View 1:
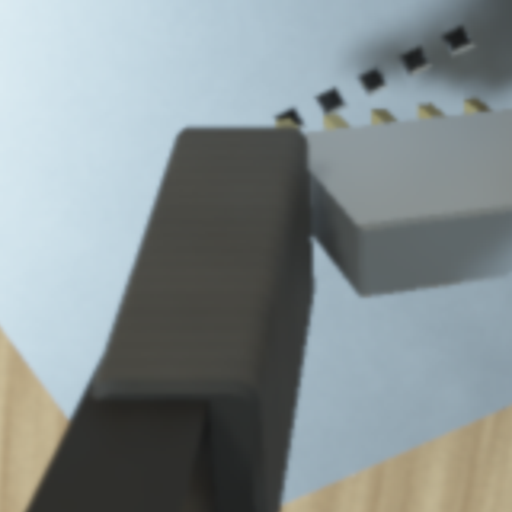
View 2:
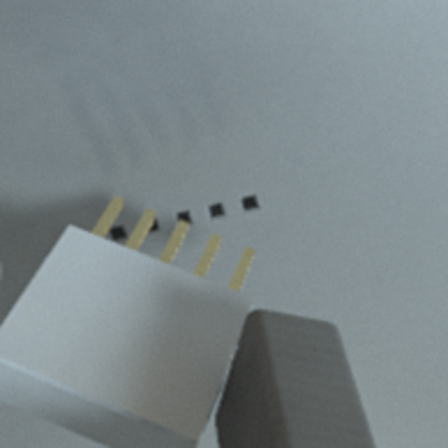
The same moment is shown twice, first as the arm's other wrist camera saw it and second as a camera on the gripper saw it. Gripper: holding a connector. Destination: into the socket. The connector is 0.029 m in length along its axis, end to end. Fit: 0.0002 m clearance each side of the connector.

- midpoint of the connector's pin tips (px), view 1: (378, 115)
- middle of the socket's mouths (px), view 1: (373, 81)
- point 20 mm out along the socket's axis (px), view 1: (357, 203)
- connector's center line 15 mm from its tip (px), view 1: (440, 175)
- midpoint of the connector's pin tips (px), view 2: (183, 226)
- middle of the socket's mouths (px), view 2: (183, 219)
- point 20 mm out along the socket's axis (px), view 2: (198, 332)
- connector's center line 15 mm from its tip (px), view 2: (136, 314)
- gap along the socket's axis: 4 mm
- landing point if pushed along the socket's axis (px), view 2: (181, 208)
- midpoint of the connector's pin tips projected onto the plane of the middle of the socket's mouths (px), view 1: (380, 95)
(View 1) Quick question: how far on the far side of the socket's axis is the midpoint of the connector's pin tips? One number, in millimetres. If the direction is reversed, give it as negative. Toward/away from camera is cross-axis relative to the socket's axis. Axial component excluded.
1
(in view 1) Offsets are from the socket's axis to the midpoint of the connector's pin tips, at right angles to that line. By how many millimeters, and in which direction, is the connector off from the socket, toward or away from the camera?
1 mm away from the camera
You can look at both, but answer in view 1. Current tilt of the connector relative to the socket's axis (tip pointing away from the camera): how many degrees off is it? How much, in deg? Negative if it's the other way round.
11
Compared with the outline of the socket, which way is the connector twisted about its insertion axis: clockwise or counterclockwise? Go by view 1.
It's twisted clockwise.
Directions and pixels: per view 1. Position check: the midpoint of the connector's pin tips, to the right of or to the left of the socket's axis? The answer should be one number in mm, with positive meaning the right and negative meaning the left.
1
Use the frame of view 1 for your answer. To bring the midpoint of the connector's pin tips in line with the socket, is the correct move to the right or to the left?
left
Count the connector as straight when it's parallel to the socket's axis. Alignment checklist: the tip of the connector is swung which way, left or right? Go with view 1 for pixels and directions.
left
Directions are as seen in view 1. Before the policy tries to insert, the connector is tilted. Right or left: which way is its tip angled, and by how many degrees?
Left, 17 degrees
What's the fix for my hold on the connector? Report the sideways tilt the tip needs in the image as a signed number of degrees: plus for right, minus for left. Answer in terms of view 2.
-20°
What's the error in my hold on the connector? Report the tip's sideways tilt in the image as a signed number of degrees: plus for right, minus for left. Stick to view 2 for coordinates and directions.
20°
